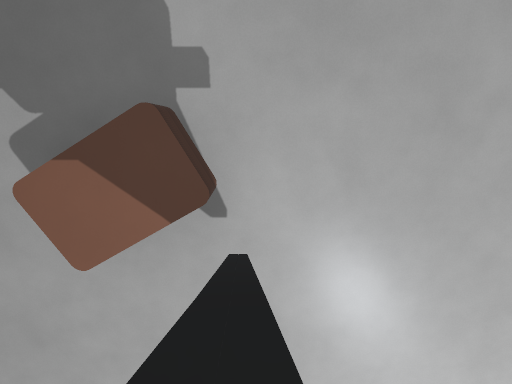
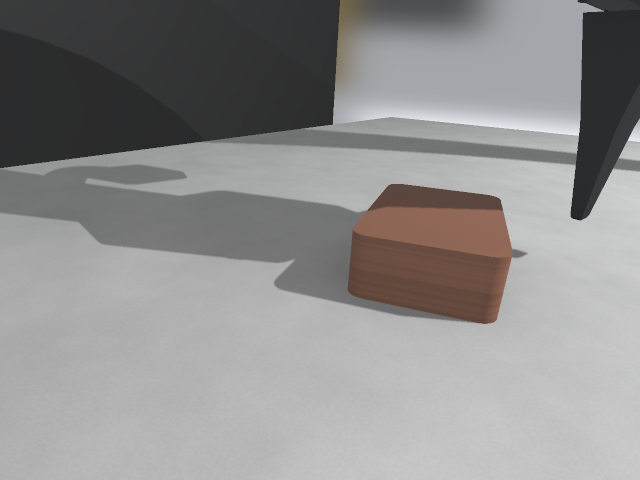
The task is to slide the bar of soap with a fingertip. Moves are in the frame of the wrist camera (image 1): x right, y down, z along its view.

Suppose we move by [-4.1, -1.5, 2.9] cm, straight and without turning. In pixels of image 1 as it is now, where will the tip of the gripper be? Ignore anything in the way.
[182, 224]

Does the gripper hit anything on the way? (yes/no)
yes

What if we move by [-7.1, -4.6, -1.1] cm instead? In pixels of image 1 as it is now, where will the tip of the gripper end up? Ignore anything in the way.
[105, 177]
